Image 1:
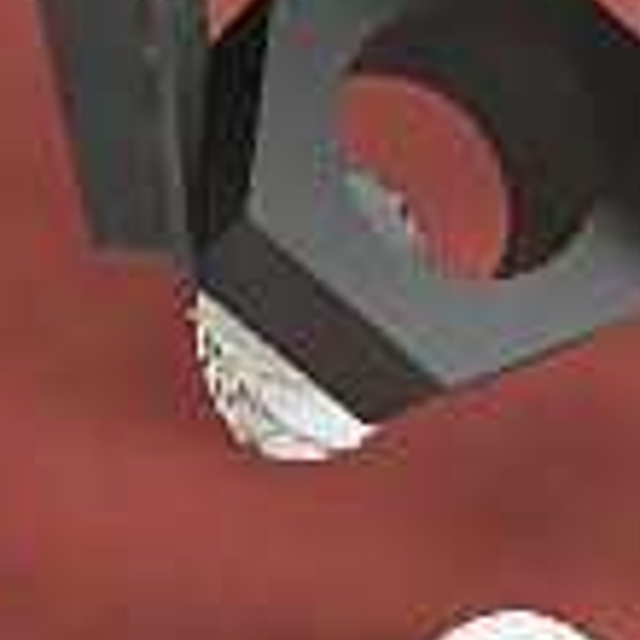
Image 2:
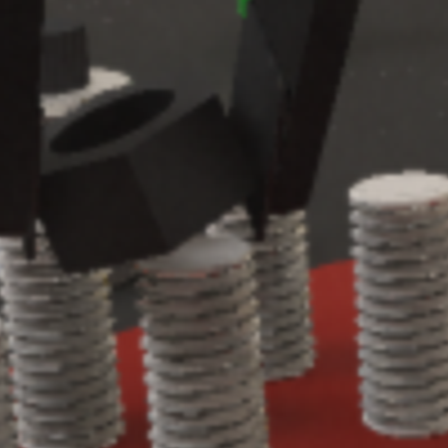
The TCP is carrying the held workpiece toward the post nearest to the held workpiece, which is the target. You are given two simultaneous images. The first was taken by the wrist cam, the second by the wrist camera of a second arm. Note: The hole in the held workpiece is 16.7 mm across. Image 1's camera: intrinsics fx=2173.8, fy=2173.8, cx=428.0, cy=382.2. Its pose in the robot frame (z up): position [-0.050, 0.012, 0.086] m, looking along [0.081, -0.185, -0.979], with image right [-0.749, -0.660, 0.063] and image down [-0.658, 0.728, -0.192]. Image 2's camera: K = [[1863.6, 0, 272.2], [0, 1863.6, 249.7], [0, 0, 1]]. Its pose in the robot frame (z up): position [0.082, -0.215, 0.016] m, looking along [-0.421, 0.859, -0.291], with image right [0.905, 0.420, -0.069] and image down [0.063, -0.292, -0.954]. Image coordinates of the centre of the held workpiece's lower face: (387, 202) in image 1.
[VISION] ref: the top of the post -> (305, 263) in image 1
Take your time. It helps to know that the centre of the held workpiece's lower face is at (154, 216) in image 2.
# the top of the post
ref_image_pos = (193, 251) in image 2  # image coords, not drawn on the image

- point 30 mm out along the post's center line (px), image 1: (310, 121)
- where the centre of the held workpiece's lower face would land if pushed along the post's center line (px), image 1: (383, 226)
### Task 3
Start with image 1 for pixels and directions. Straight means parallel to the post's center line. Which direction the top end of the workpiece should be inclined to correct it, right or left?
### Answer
It should be inclined to the left.
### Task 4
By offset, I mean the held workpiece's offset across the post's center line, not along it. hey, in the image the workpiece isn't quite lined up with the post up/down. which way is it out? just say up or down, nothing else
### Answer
up
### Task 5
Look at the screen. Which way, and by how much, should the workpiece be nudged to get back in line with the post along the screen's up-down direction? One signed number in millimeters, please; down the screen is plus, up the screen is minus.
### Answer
+2.5 mm
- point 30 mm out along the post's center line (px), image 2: (173, 18)
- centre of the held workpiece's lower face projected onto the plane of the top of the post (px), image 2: (159, 262)
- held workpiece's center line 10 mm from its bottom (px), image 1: (448, 157)
